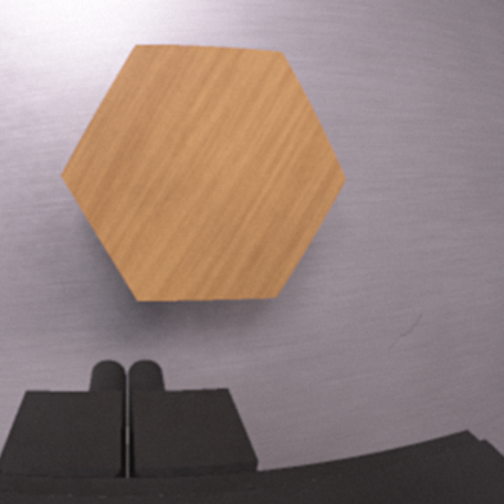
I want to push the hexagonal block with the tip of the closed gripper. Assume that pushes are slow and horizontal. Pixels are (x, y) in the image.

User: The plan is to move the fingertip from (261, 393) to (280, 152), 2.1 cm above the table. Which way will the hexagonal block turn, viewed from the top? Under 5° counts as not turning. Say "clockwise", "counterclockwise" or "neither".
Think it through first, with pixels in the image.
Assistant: In the image, it goes mostly up.
The center of mass is at (200, 171). Projected to the push's height, it's at (206, 173).
The push's line passes right of the center of mass.
Pushing up, right of the center of mass, turns it counterclockwise.
Answer: counterclockwise
